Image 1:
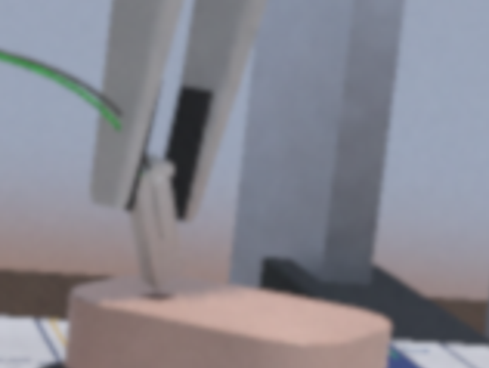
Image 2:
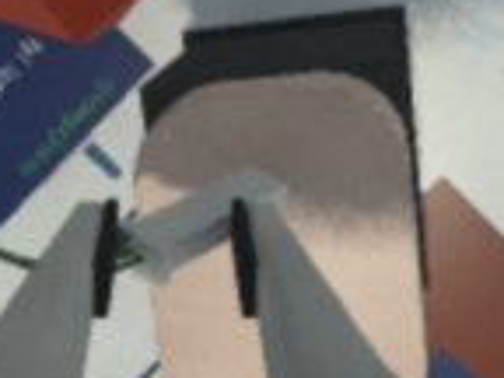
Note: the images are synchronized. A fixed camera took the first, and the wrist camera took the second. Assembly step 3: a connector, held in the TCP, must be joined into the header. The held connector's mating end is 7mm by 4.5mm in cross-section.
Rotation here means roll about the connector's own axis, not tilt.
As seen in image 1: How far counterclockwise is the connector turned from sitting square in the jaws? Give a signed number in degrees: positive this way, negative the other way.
-6
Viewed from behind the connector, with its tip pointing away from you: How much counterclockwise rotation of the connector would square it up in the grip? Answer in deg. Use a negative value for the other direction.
6
